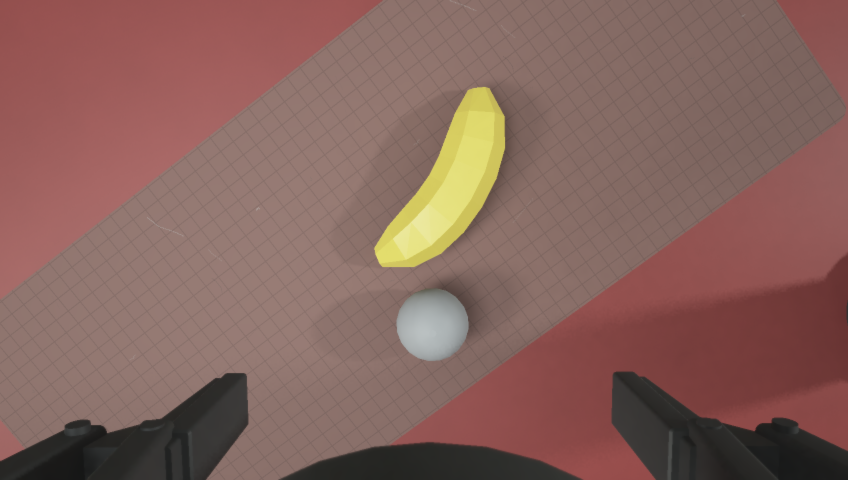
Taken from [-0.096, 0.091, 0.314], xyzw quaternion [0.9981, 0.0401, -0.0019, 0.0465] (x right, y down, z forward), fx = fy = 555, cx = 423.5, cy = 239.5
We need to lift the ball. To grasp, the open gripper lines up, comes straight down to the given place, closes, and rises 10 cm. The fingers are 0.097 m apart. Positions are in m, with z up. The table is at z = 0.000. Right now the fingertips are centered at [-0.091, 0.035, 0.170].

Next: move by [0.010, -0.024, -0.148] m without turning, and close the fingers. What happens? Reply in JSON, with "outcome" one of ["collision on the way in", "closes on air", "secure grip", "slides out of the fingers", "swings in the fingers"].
{"outcome": "secure grip"}

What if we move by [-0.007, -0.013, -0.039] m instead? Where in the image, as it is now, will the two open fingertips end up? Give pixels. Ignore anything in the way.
[261, 391] and [547, 390]
